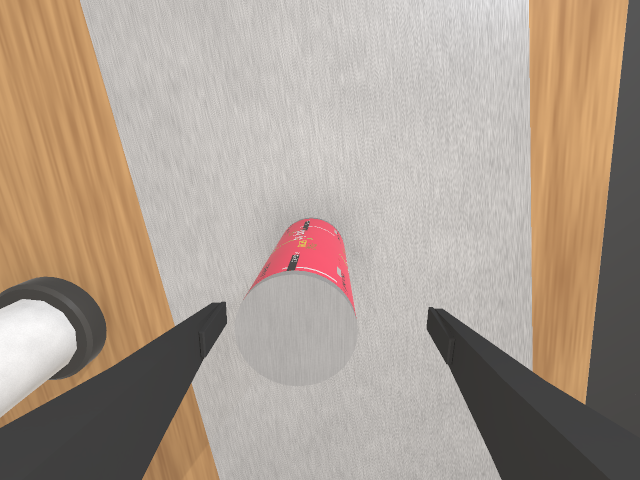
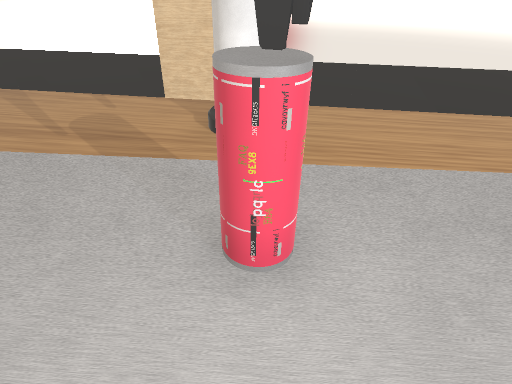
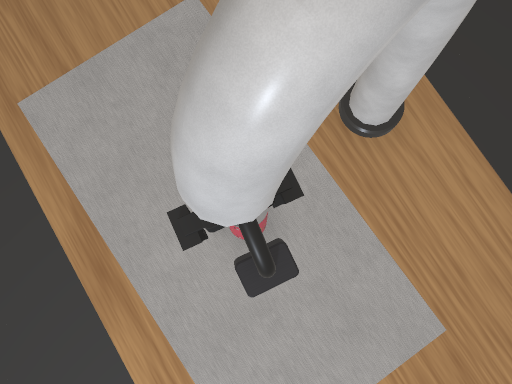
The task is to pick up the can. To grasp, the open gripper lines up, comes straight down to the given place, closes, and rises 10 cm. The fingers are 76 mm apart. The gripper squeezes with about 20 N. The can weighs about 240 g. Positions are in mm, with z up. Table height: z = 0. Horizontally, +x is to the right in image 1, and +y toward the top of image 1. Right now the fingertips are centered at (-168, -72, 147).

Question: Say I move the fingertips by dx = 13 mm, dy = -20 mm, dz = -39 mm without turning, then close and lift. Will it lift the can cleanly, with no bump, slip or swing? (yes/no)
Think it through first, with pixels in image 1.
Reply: Open fingertips: (278, 314) and (427, 318)
Their height above the table: 107 mm
Way in: a finger hits the can at (265, 351).
Answer: no

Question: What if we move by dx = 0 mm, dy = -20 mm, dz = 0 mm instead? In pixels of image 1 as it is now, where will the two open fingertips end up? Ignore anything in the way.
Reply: (230, 357) and (423, 363)

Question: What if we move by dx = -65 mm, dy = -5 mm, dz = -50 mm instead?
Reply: (135, 277) and (275, 280)

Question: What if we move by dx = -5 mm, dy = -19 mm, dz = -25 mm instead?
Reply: (235, 325) and (397, 329)

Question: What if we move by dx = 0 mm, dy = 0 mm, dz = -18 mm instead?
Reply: (239, 293) and (414, 297)

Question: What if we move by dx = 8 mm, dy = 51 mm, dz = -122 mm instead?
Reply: (286, 167) and (394, 169)

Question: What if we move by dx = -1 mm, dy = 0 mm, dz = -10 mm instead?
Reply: (231, 301) and (416, 305)

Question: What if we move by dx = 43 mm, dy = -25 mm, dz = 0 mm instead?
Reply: (337, 371) and (531, 377)
